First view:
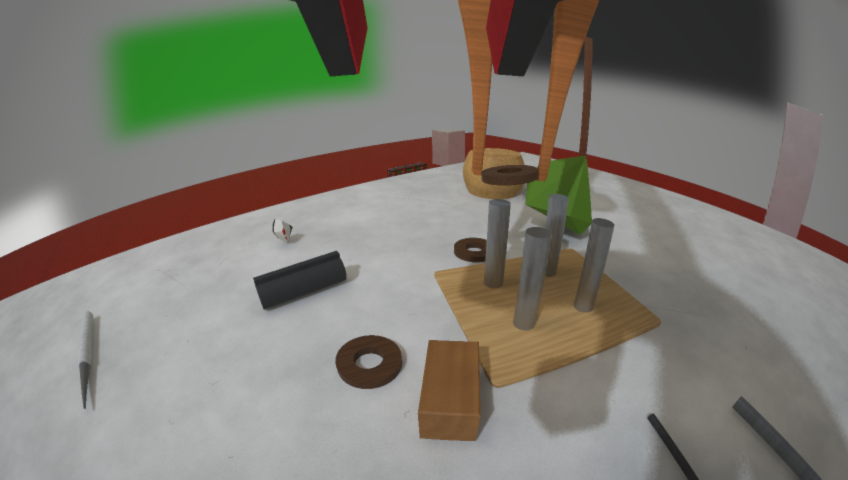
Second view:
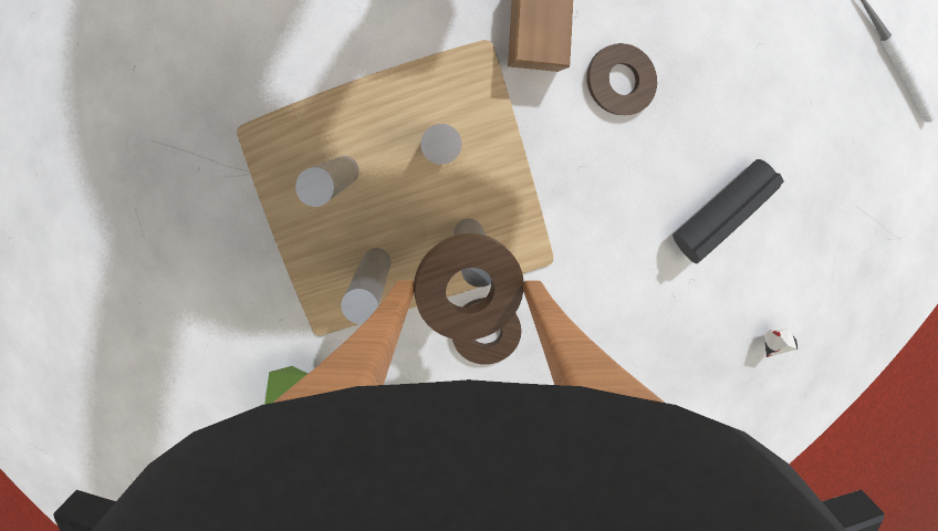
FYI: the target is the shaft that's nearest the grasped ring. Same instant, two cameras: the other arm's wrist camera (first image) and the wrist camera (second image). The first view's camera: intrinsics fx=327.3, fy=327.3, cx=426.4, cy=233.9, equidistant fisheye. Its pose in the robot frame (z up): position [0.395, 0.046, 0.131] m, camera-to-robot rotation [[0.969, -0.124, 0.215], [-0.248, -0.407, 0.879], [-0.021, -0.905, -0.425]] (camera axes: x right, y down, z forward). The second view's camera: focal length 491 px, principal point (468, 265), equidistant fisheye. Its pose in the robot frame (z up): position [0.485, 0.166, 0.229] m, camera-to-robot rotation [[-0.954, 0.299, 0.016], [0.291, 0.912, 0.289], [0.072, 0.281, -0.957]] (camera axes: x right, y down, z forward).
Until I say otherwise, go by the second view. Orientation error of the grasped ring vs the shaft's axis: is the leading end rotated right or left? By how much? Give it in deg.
6° left

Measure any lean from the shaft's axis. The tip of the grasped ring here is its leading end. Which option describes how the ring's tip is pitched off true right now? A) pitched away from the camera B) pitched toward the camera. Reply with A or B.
B

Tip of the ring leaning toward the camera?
Yes

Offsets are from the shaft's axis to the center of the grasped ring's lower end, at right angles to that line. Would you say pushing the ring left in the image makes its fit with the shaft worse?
Yes

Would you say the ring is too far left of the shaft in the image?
Yes
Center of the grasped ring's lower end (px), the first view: (510, 178)
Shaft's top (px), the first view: (499, 202)
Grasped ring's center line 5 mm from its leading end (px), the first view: (509, 170)
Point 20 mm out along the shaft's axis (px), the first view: (501, 171)
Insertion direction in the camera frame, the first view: [0.02, 0.90, 0.43]
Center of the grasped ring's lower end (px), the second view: (467, 285)
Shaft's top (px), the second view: (480, 268)
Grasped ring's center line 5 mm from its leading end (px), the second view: (470, 291)
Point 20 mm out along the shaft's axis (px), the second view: (486, 287)
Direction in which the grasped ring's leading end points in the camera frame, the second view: [-0.19, -0.34, 0.92]
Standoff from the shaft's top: 1.56 cm
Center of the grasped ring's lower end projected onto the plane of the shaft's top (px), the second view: (464, 271)
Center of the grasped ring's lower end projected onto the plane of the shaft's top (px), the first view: (508, 202)

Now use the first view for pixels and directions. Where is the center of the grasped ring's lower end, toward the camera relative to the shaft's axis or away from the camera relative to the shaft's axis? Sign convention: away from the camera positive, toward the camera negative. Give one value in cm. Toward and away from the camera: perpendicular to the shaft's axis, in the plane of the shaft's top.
0.18

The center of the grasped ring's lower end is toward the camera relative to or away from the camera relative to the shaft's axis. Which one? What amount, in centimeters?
0.18 cm away
